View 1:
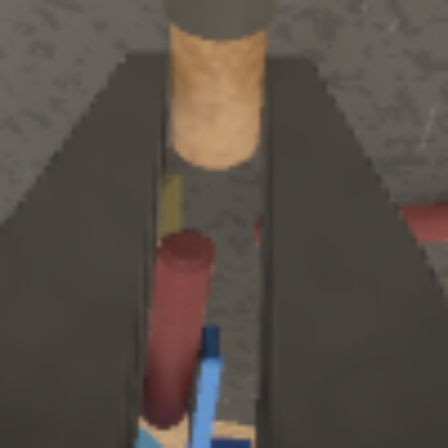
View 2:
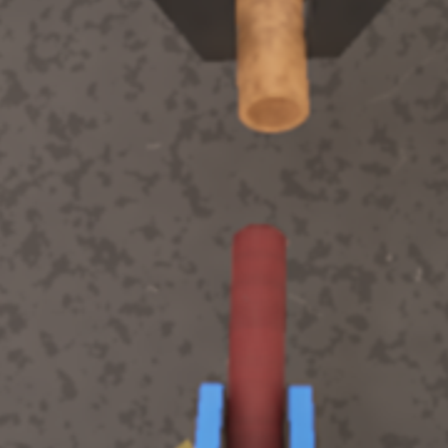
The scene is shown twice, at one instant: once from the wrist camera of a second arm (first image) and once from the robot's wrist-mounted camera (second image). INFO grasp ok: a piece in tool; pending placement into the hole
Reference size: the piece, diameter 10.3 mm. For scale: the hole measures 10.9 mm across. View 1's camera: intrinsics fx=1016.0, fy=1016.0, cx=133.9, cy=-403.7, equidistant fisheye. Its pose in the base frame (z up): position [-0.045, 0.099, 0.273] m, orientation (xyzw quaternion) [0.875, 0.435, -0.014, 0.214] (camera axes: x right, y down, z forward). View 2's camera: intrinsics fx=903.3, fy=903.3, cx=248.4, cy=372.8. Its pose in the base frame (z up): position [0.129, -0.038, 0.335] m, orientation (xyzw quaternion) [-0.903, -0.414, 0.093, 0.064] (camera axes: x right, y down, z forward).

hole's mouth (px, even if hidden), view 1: (215, 137)
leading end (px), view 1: (187, 245)
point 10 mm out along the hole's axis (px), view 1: (213, 176)
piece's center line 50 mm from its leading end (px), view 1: (168, 375)
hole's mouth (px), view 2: (273, 112)
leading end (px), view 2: (259, 231)
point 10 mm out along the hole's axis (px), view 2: (276, 157)
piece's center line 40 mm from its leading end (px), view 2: (254, 439)
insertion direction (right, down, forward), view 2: [-0.03, -0.96, 0.29]
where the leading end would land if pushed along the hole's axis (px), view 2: (254, 106)
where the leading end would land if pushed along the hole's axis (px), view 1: (190, 147)
